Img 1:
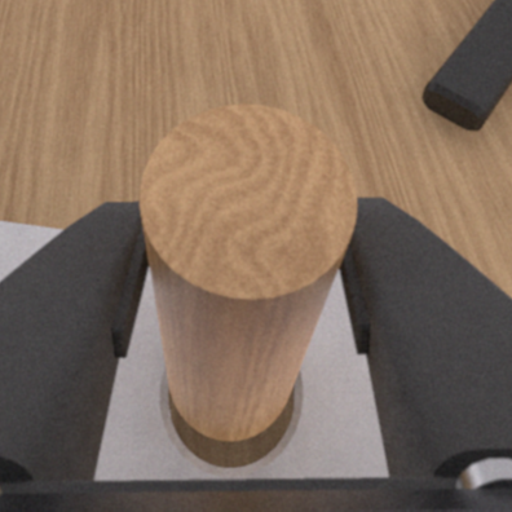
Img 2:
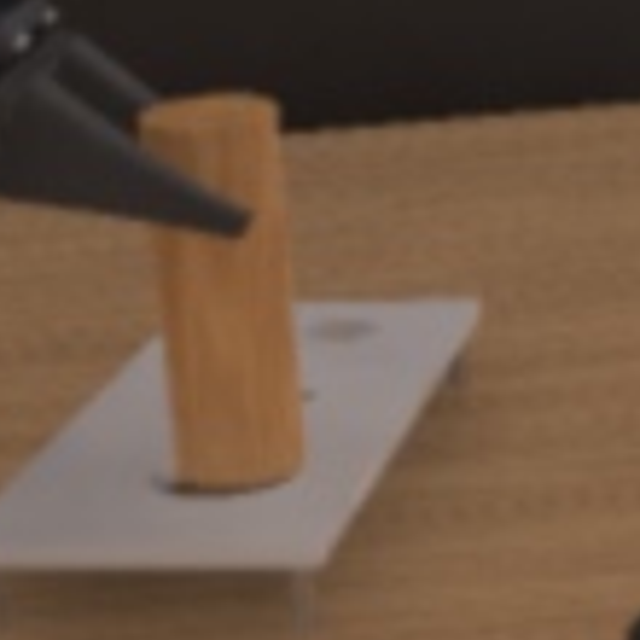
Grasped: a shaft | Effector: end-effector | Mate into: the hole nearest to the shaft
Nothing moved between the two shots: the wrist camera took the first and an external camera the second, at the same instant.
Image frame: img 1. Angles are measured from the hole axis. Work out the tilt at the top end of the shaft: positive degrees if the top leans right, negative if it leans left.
+3°
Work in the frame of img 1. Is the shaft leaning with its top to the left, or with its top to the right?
Top to the right
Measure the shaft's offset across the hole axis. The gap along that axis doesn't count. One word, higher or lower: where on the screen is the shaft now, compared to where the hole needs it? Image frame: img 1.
higher
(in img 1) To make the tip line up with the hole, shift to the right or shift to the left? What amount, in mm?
right, 0.2 mm
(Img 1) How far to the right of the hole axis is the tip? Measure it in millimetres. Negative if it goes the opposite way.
-0.2
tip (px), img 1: (230, 366)
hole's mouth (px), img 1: (231, 388)
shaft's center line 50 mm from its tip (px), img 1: (241, 267)
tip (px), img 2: (241, 463)
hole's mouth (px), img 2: (223, 473)
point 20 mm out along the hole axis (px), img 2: (215, 378)
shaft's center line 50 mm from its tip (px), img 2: (217, 225)
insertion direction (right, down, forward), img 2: [0.08, 0.97, 0.24]
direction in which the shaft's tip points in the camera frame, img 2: [0.09, 0.95, 0.29]
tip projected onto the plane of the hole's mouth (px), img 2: (242, 472)
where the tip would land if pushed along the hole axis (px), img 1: (230, 369)
